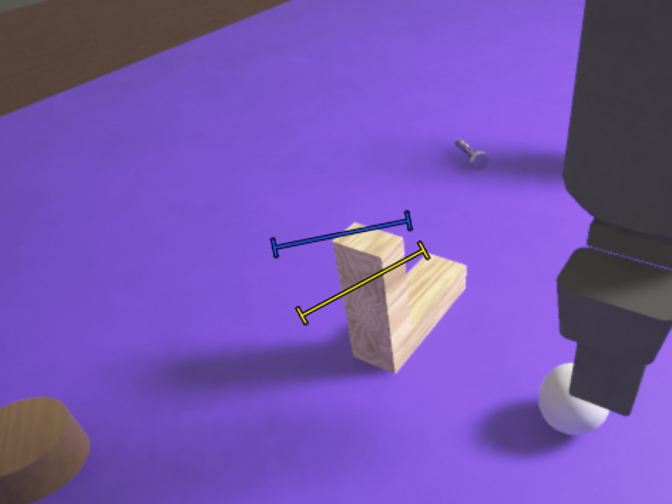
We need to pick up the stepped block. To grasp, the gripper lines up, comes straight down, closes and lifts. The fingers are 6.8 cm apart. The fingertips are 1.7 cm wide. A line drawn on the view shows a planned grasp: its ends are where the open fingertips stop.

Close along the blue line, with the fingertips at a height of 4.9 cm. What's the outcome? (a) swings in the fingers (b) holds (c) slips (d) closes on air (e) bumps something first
d
